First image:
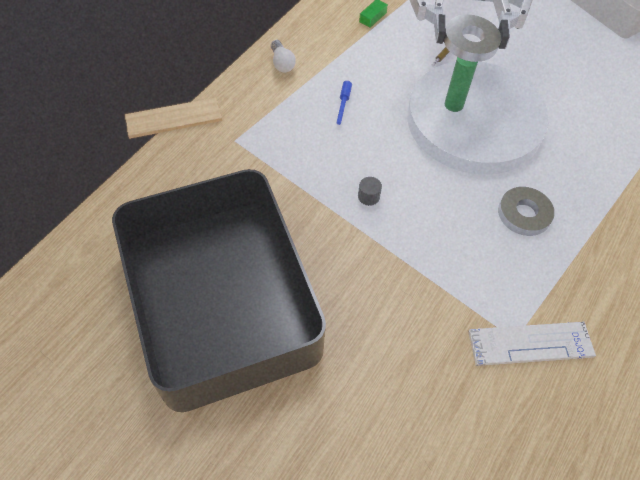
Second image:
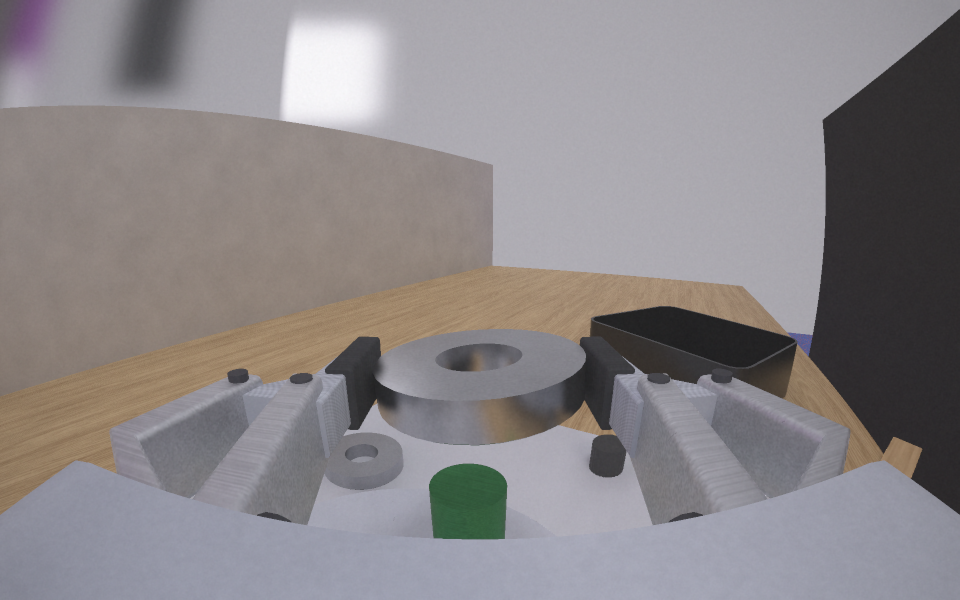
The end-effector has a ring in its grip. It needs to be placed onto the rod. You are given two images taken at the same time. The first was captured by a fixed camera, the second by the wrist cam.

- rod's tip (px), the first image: [467, 59]
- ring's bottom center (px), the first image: [470, 41]
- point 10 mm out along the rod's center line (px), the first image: [469, 51]
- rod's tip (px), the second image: [468, 485]
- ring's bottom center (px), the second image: [481, 392]
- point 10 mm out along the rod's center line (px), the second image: [467, 456]
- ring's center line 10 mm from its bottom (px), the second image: [478, 356]
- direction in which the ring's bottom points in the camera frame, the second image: [0.07, 0.98, 0.18]
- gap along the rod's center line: 26 mm
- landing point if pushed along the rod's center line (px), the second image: [481, 473]
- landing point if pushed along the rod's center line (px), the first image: [464, 62]
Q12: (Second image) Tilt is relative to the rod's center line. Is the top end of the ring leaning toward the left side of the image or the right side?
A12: Left side
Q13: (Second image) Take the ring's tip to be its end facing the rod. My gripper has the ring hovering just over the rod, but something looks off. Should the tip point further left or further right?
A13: Further left.
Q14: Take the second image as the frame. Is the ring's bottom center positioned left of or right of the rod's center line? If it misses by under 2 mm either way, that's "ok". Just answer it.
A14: right
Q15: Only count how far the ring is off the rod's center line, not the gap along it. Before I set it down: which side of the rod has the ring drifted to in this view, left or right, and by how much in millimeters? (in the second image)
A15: Right, 4 millimeters
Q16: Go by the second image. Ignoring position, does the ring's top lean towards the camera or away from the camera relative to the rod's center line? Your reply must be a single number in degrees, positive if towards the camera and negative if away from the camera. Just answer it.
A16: -1
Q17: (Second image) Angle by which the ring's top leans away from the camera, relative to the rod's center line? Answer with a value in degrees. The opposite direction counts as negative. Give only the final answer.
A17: 1
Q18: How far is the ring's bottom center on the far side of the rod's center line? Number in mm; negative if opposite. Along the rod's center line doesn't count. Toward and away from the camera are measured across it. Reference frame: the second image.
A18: 6
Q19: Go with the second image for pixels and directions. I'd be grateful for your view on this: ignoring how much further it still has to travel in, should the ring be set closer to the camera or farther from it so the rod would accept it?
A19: closer
